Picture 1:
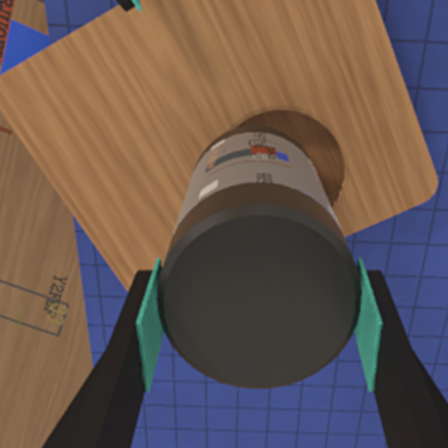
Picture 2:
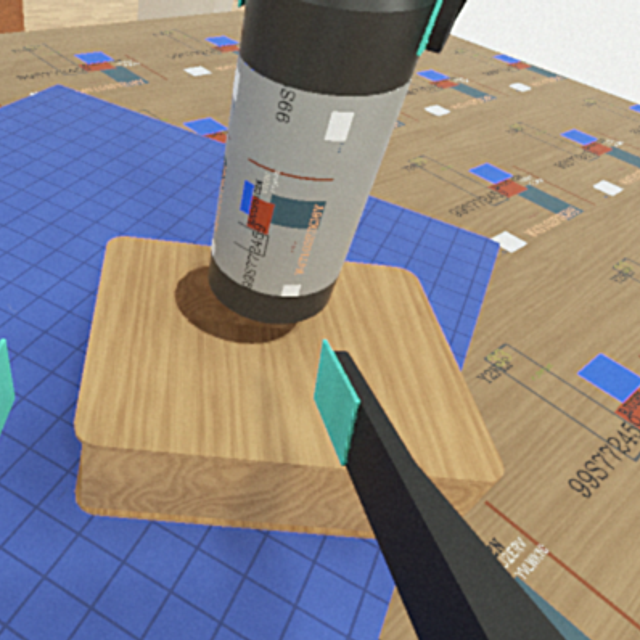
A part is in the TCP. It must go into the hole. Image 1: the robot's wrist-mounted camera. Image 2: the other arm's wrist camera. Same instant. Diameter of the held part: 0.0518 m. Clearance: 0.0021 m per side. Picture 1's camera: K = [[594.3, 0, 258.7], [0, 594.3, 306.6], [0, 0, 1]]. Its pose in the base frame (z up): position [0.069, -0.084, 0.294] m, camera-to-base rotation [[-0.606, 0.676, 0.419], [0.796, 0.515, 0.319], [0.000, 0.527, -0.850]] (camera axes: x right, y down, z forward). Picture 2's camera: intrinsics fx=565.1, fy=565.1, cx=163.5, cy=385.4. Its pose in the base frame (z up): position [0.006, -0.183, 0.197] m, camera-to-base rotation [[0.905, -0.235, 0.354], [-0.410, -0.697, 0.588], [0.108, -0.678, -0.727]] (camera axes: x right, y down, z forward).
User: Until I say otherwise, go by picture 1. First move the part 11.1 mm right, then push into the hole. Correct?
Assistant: Not yet. Tilt the part's tail end 5° away from the camera, pivoting on its leading end. Then make that move, and guide it straight in.
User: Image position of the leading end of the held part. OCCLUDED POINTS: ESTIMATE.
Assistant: (254, 188)
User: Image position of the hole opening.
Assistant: (280, 176)
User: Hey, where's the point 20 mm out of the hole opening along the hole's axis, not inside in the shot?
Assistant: (281, 193)
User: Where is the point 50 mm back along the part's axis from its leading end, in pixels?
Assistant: (256, 227)
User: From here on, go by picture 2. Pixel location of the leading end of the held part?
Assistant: (268, 283)
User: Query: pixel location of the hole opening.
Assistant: (237, 298)
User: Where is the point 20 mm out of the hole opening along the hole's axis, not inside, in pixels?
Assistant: (247, 260)
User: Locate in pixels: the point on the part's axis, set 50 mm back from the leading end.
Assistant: (295, 174)
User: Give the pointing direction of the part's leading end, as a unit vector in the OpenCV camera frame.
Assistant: [-0.05, 0.63, 0.78]
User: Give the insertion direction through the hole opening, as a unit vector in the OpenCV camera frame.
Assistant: [-0.11, 0.68, 0.73]
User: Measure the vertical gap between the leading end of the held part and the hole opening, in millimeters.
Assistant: 12.5 mm
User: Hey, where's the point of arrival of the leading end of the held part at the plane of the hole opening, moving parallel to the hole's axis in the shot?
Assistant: (261, 306)
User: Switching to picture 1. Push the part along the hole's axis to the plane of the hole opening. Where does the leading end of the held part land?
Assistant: (254, 178)
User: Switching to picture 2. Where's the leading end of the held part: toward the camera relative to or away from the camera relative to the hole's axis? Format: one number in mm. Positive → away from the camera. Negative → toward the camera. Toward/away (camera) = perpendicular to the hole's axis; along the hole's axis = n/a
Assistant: -1.6
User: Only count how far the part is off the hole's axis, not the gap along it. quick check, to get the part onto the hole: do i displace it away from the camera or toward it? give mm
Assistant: away from the camera, 1.6 mm
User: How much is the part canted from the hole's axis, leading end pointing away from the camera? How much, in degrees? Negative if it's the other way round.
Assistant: 5
